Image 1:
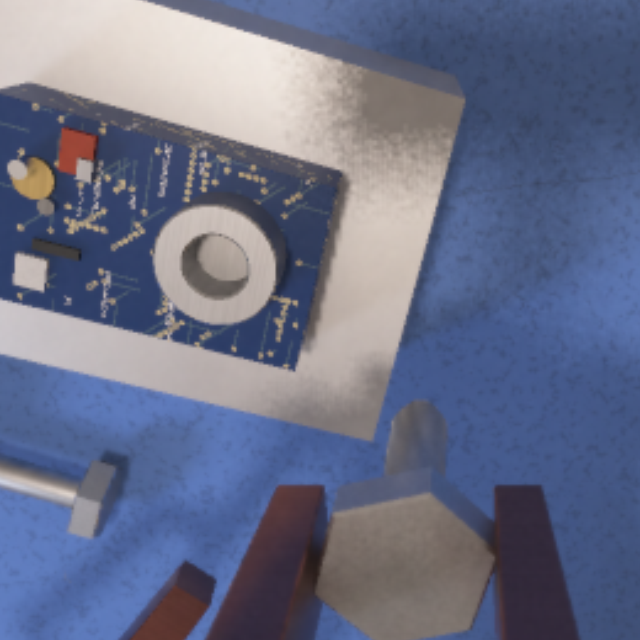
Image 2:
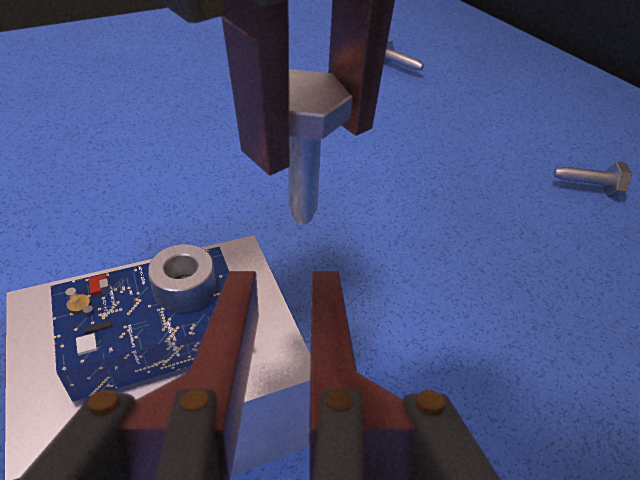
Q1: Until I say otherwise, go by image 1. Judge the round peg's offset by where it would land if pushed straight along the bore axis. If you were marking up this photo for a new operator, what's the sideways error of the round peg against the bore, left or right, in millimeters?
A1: Right, 41.6 mm
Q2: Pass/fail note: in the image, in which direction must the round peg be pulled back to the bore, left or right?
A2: Left
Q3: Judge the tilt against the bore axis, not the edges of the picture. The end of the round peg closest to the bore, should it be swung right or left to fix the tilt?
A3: It should be swung left.
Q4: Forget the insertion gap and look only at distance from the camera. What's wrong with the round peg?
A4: Too far from the camera.
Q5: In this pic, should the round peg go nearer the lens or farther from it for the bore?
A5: Nearer
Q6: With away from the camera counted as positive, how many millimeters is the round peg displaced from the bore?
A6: 8.3 mm
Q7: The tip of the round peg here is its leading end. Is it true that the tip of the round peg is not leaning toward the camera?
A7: No
